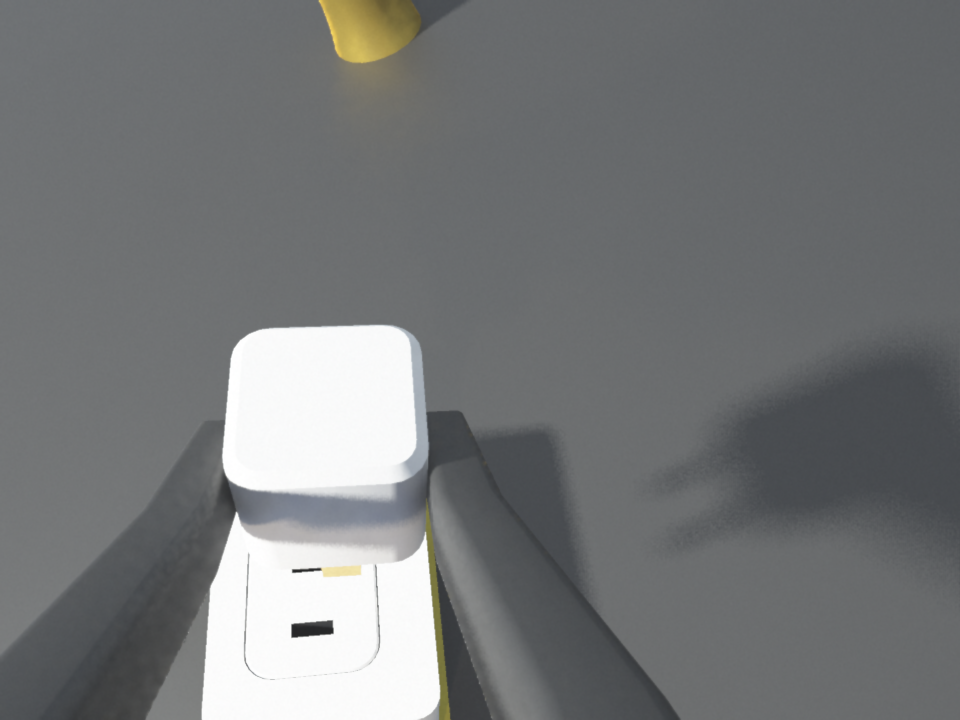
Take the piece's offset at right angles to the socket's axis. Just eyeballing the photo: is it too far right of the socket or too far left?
It's too far right.
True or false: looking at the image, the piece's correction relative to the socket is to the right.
False
